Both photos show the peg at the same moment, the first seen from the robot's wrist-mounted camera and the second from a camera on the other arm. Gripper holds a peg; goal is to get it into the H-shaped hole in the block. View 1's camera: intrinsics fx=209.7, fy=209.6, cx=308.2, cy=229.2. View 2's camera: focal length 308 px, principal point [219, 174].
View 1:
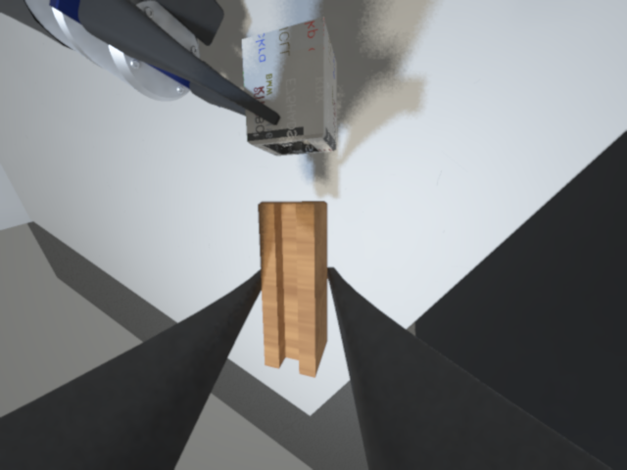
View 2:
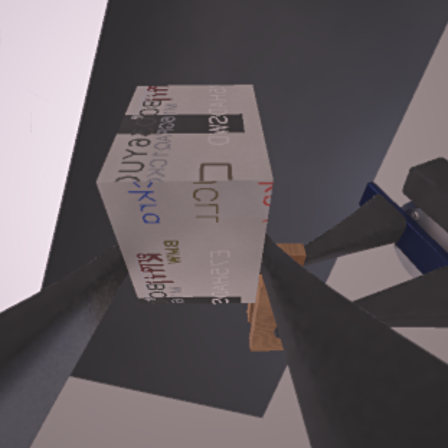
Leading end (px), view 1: [295, 201]
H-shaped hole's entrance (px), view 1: [292, 148]
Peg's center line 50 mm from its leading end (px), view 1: [297, 305]
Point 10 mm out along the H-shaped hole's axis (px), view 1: [293, 165]
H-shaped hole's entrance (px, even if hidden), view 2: [201, 250]
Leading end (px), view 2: [283, 263]
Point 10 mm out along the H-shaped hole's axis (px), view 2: [203, 265]
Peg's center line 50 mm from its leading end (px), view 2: [272, 311]
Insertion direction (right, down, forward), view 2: [-0.01, -0.76, -0.66]
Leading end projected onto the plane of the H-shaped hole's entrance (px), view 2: [293, 218]
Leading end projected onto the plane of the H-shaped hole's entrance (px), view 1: [293, 125]
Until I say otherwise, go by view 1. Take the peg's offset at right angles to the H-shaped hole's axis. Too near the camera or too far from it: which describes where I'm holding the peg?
Too near the camera.
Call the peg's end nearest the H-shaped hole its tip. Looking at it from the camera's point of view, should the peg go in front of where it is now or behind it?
behind
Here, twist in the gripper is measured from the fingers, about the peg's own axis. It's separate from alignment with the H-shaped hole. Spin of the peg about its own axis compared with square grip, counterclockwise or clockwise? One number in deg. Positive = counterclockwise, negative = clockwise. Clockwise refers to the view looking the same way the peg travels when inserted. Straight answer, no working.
+17
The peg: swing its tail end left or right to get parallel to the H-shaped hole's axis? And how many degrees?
0 degrees
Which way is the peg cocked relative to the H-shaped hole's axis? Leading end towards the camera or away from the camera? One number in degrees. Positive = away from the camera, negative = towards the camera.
0
